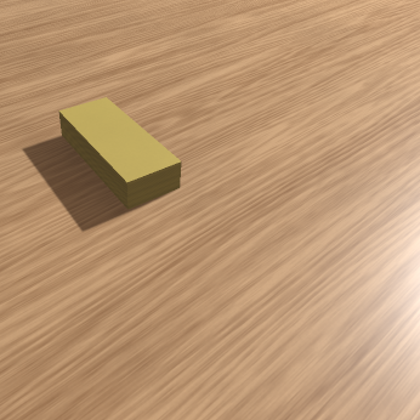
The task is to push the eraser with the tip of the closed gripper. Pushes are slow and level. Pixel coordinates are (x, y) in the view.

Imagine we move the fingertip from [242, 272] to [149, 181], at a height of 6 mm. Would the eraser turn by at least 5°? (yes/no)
no
